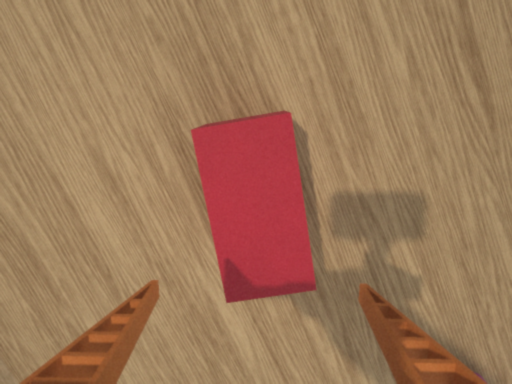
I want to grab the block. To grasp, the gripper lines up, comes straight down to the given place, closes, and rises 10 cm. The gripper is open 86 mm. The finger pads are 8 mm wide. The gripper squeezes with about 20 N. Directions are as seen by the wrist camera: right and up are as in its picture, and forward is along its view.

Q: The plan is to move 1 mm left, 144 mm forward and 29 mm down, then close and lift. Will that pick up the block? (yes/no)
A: no

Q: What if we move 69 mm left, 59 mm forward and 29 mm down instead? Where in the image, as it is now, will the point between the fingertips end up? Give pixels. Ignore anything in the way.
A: (140, 312)

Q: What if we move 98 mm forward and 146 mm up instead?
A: (257, 41)

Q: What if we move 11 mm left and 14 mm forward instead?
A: (235, 282)

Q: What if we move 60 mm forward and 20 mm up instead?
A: (257, 230)

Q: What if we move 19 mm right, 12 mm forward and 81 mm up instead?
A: (300, 106)

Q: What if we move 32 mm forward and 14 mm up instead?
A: (258, 246)
